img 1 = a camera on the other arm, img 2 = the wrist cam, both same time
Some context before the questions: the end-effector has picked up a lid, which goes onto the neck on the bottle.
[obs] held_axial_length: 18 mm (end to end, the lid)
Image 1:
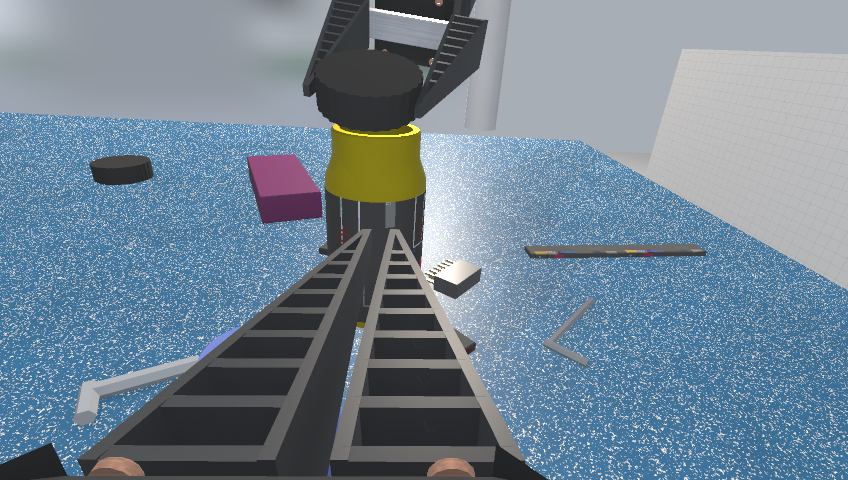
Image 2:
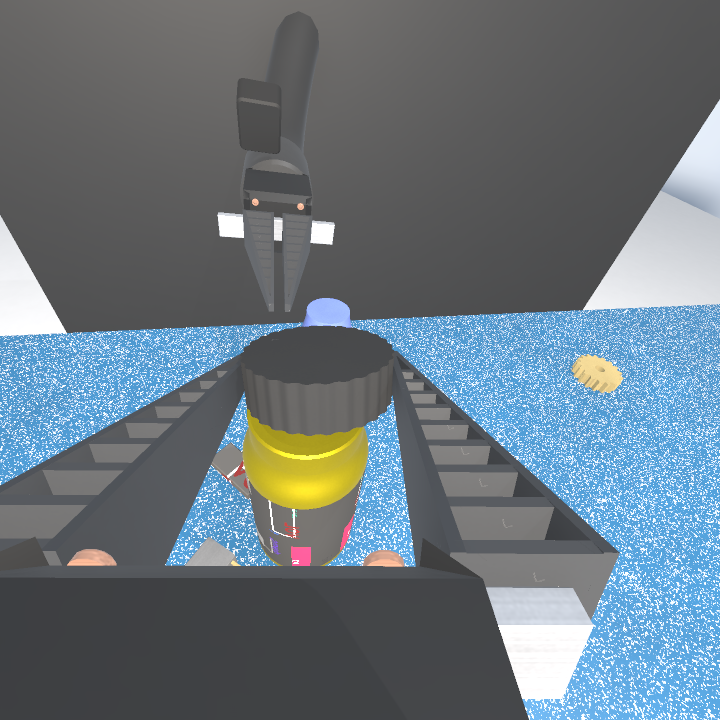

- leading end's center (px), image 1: (369, 104)
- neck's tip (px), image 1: (376, 127)
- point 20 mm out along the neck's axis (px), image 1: (377, 87)
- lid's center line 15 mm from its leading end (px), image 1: (369, 76)
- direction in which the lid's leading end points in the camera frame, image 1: [-0.10, 0.70, 0.71]
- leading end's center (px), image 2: (320, 393)
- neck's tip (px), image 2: (308, 405)
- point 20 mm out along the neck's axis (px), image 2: (309, 370)
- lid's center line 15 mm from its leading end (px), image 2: (319, 356)
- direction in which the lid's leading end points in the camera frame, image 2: [-0.01, 0.91, 0.41]
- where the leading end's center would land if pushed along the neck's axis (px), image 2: (319, 411)
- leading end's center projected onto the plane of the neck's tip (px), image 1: (369, 126)
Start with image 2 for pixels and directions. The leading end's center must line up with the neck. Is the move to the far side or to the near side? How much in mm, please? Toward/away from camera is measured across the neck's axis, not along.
far side, 2.9 mm
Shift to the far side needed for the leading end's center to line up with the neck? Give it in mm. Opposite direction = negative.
2.9
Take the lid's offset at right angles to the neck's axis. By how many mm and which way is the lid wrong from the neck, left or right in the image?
4.5 mm right
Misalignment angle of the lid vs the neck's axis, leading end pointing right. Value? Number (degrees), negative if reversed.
4.4
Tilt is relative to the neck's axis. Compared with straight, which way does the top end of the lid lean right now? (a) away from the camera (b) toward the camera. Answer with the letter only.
a
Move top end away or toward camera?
toward
